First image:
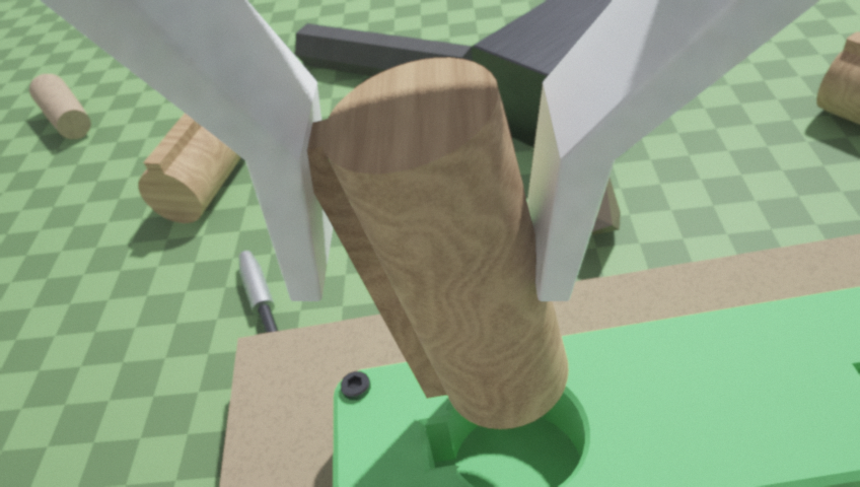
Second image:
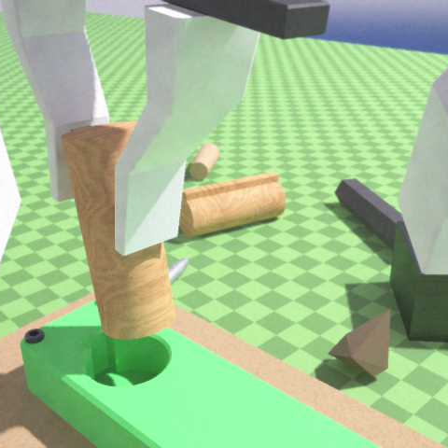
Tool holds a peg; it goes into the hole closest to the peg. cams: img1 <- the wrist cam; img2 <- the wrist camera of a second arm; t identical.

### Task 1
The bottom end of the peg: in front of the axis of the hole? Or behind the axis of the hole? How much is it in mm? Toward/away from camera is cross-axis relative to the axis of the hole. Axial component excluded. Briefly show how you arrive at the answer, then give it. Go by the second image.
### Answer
The second image: tip at (138, 319), hole at (126, 356)
The first image: tip at (505, 371), hole at (514, 429)
Let g be the gap along the axis, d the offset away from the second image's camera, and s the offset to the right in the second image
s ≈ 5.0 mm
In the second image it looks 11.1 mm out along the axis: 0.8 g + 0.6 d - 0.01 s = 11.1
In the first image it looks -0.7 mm across the axis (right is positive): -0.86 d + 0.51 s = -0.7
Solving: g = 11.1 mm, d = 3.8 mm
Answer: Behind, 3.8 mm
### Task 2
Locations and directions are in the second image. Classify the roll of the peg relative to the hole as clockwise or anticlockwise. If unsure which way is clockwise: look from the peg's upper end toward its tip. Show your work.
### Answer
Across its tip, its midline runs from (107, 335) to (167, 305)
Matched to the hole, that would run from (109, 336) to (165, 304)
So it's rolled about 6° clockwise
Answer: Clockwise
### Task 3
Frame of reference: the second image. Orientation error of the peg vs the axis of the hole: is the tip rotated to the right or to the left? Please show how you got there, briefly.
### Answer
Tip at (138, 319)
50 mm back along its center line: (110, 172)
If it were straight, that would be at (127, 176)
The difference has a component of 15.9 px to the left
At about 3.42 px/mm, that's 15.9 / 3.42 = 4.6 mm
Its upper end leans asin(4.6 / 50) = 5° that way, so its tip points to the right
Answer: Right
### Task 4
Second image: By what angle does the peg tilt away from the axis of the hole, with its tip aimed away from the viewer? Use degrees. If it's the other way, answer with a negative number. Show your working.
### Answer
Tip at (138, 319)
50 mm back along its center line: (110, 172)
If it were straight, that would be at (127, 176)
The difference has a component of 7.2 px away from the viewer
At about 1.17 px/mm, that's 7.2 / 1.17 = 6.2 mm
Its upper end leans asin(6.2 / 50) = 7° that way, so its tip points toward the viewer
Answer: -7
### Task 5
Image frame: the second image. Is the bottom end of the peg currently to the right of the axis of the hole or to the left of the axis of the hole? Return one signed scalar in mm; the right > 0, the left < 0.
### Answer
+5.0
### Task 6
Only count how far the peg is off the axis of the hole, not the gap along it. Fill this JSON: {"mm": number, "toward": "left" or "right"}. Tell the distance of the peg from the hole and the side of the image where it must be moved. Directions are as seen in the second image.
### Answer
{"mm": 5.0, "toward": "left"}
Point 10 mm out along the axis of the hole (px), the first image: (511, 402)
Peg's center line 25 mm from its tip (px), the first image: (475, 291)
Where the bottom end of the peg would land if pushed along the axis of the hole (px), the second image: (141, 347)
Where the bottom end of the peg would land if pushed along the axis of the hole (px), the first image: (508, 403)
